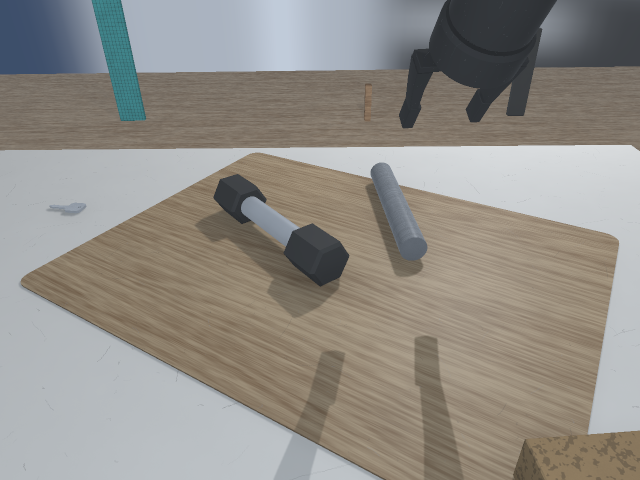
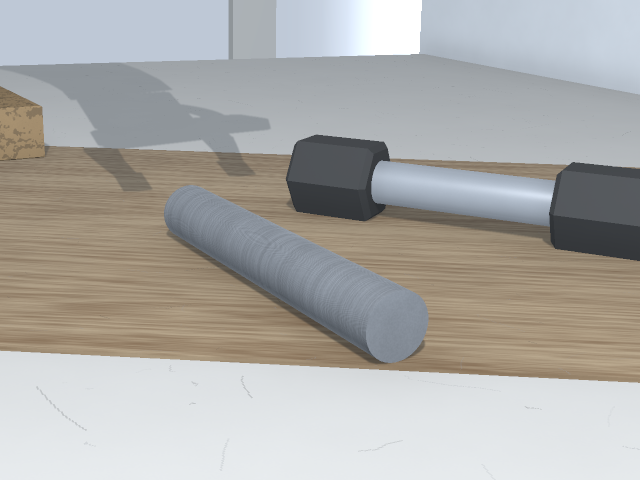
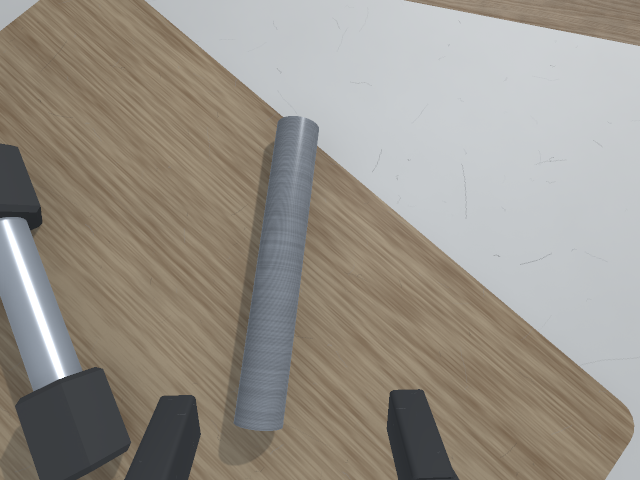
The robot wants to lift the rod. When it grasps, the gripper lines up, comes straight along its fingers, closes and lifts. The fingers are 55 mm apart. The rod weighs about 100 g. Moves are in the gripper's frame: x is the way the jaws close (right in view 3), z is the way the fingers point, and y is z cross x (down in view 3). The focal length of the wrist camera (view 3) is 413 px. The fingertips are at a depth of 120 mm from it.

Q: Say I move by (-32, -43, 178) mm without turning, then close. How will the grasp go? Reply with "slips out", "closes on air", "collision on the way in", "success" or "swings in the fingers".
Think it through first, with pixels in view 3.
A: Open fingertips: (206, 151) and (291, 151)
Their height above the table: 15 mm
Way in: a finger hits the rod at (293, 169).
Answer: collision on the way in

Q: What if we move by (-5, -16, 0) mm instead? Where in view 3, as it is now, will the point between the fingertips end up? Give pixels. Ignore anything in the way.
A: (275, 369)

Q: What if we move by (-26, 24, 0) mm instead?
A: (212, 474)

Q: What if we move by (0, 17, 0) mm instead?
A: (295, 455)
